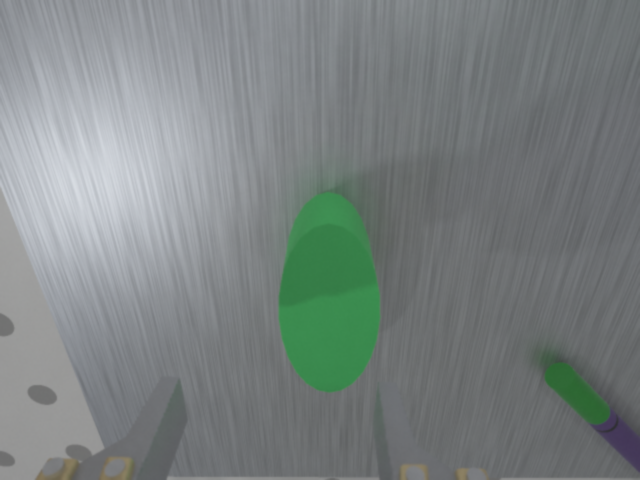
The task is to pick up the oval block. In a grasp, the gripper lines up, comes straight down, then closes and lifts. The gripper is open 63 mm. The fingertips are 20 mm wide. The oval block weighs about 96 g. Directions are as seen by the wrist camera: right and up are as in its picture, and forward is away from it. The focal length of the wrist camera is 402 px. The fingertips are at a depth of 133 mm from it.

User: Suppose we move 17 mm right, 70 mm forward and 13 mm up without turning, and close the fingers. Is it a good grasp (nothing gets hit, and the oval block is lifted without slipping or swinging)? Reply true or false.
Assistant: true
